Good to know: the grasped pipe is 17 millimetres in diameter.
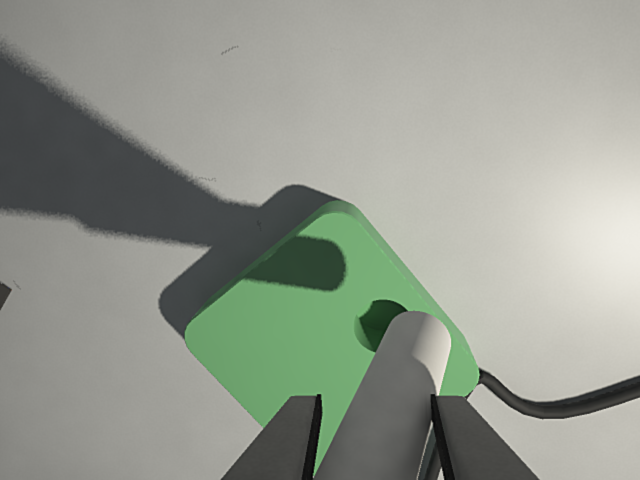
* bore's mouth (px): [383, 326]

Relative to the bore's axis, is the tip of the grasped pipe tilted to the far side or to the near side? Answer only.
near side

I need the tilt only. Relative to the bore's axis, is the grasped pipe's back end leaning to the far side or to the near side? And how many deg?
far side, 3.4 deg
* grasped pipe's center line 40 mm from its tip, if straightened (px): [441, 441]
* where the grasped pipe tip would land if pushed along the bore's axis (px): [408, 292]

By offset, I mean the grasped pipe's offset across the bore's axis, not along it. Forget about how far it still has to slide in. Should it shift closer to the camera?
No

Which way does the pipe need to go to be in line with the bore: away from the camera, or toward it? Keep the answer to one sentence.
It needs to go away from the camera.
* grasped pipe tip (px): [418, 338]
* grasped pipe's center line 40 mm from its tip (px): [377, 449]
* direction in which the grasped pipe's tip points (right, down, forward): [0.39, -0.36, 0.85]
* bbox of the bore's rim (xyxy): [353, 299, 413, 353]
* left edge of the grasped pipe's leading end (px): [388, 336]

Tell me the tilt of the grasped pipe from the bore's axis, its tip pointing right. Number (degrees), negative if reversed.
17.6
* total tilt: 17.9 deg
